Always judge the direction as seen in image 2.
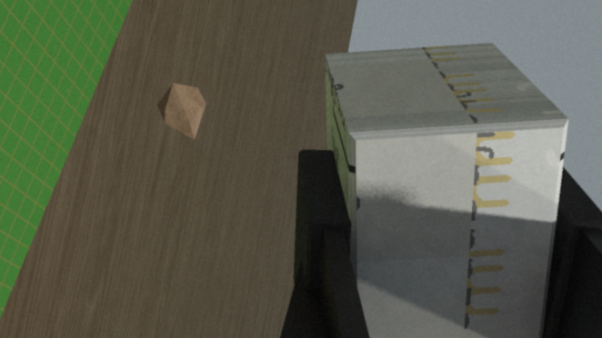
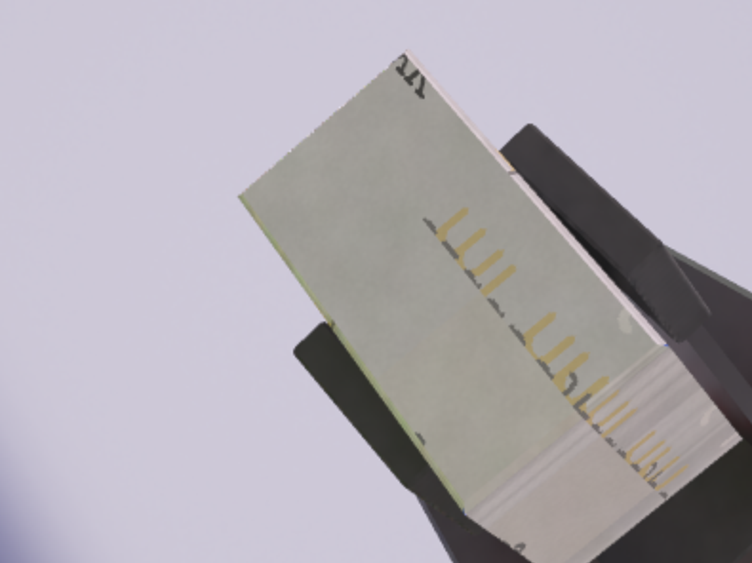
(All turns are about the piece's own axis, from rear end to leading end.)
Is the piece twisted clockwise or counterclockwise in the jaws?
Clockwise
